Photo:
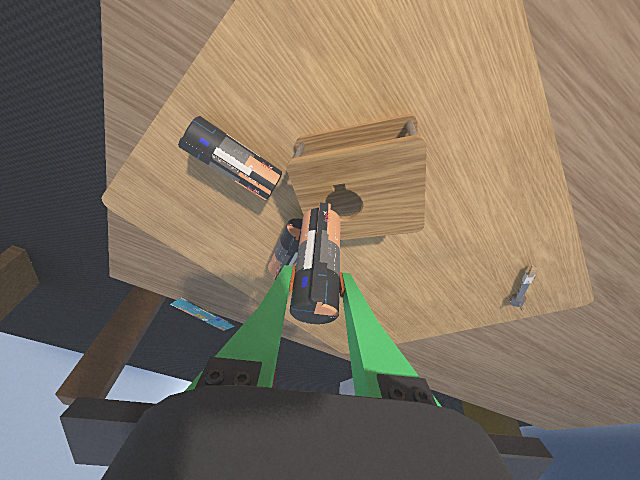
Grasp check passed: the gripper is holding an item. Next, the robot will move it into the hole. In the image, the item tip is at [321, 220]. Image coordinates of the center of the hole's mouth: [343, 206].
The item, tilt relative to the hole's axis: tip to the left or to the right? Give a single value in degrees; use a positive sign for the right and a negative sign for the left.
-2.9

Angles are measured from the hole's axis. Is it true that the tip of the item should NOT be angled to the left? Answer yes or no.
yes

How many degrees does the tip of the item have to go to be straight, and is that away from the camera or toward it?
4.9°, away from the camera

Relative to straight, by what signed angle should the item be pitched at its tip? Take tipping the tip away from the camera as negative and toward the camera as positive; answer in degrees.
-4.9°

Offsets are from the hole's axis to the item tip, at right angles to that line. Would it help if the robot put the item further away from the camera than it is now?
No

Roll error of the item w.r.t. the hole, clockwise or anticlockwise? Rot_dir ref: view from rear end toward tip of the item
clockwise

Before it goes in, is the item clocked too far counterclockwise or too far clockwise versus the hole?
clockwise

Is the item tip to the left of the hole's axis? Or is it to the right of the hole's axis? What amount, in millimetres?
15 mm left

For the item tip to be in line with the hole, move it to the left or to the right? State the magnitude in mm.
15 mm right

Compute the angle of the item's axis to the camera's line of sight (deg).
46.2

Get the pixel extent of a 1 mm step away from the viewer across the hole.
1.1

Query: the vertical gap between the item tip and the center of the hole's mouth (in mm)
14

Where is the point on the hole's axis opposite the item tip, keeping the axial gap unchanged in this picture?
[342, 218]

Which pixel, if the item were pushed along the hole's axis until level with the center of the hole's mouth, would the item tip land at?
[323, 208]
